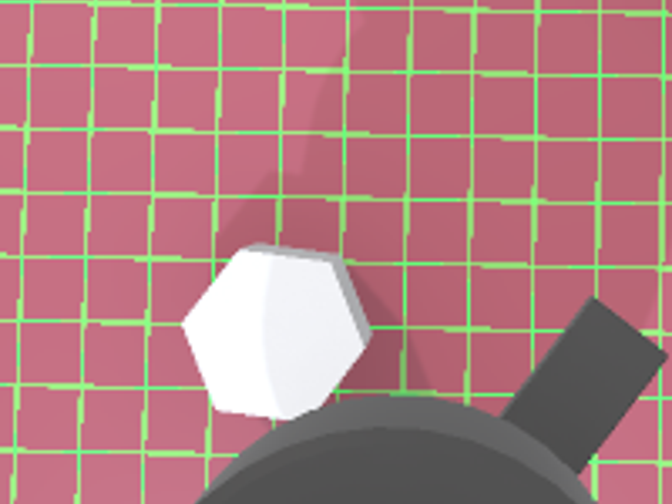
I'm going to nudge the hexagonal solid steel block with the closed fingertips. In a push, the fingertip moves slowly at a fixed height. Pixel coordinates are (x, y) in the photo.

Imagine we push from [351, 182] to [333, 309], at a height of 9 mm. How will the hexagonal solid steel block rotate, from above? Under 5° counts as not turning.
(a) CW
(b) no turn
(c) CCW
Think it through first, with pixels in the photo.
In the photo, it goes mostly down.
The center of mass is at [281, 328].
The push's line passes right of the center of mass.
Pushing down, right of the center of mass, turns it clockwise.
Answer: a
